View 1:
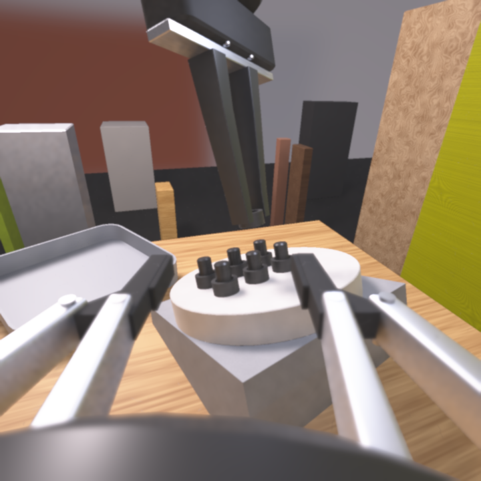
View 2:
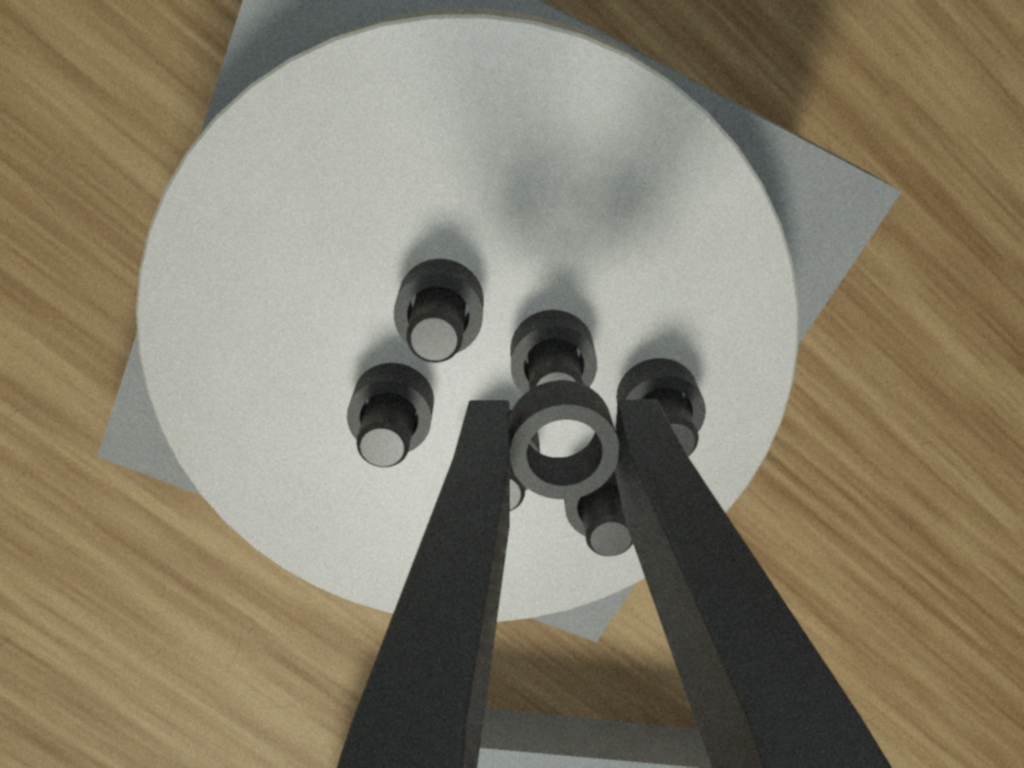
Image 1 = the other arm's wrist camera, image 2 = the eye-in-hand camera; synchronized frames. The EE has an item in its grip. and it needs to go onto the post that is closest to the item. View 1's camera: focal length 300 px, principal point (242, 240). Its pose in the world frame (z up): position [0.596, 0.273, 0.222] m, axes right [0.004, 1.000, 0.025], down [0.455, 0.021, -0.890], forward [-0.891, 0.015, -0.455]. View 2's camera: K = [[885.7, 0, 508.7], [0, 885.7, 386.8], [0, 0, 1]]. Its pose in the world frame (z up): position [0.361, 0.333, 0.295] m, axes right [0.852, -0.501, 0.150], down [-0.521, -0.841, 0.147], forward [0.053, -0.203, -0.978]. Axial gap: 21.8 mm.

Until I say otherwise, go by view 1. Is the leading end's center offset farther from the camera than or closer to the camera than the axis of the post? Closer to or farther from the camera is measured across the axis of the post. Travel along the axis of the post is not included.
closer
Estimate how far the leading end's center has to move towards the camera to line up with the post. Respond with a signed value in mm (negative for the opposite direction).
-1.0
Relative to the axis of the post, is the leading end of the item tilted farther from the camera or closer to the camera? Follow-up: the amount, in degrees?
1.5° farther
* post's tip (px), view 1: (252, 251)
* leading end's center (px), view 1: (252, 225)
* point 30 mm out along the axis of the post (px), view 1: (246, 215)
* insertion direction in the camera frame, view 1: [0.17, 0.97, 0.19]
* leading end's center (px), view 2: (559, 426)
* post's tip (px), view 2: (557, 392)
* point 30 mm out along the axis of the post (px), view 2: (565, 461)
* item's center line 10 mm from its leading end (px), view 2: (564, 451)
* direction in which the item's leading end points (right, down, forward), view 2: [-0.04, -0.44, 0.90]
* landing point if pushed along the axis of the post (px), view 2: (554, 379)
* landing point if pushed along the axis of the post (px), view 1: (256, 251)
